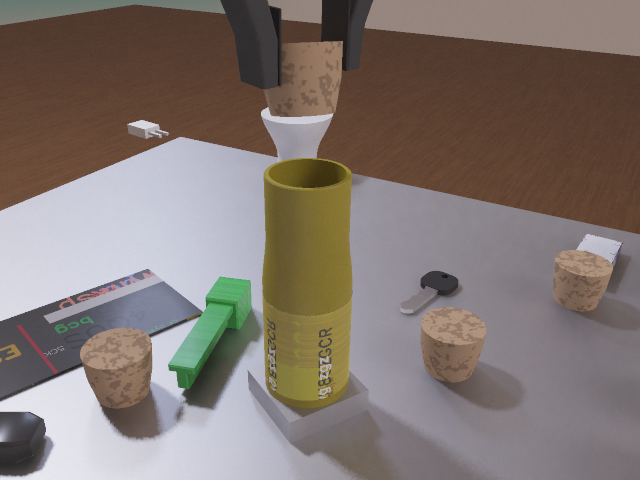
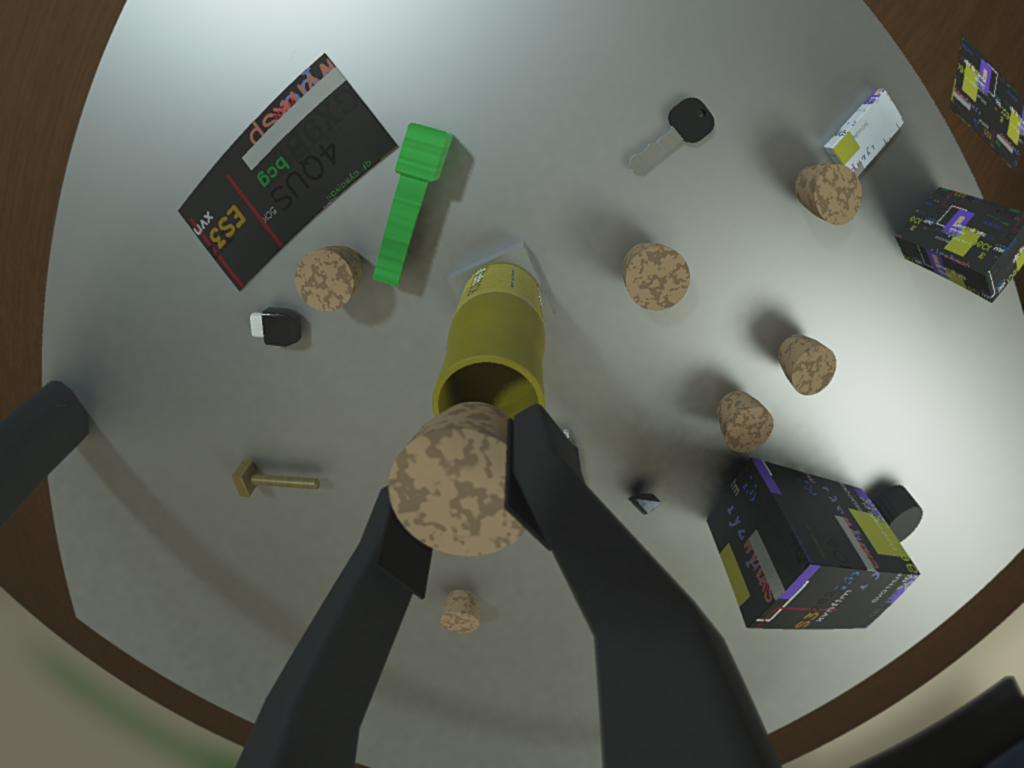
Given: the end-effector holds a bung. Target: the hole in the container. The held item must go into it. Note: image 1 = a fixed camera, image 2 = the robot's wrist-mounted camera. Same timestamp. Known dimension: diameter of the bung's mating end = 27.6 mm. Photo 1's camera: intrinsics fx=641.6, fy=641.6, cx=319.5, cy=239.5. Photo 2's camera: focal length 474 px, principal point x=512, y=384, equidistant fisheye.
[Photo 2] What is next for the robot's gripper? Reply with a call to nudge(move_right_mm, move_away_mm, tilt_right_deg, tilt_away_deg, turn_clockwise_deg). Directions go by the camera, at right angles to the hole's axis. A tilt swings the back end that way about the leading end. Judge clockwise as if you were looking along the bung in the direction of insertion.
nudge(1.8, 2.0, 3, 11, 0)

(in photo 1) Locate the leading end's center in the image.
x=302, y=113

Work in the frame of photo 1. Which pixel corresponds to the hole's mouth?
x=307, y=172

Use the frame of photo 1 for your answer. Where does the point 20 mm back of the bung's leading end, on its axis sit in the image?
x=300, y=53

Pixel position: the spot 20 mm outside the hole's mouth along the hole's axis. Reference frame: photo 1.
x=308, y=118

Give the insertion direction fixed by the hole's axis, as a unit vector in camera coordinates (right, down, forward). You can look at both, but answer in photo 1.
[-0.01, 0.89, 0.46]

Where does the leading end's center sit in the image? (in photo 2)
x=475, y=446

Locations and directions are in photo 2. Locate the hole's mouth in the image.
x=488, y=407

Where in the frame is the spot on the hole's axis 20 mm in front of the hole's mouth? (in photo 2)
x=482, y=450

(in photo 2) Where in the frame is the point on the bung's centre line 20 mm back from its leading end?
x=463, y=488

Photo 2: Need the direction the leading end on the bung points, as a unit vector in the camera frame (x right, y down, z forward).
[0.05, -0.31, 0.95]

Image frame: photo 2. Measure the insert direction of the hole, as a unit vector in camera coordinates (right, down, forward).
[0.02, -0.48, 0.88]

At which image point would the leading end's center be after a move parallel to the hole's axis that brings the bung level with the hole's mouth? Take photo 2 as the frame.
x=482, y=400

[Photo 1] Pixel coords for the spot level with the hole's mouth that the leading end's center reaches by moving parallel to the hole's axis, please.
x=302, y=170

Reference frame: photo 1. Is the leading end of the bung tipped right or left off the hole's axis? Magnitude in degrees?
right, 3 degrees
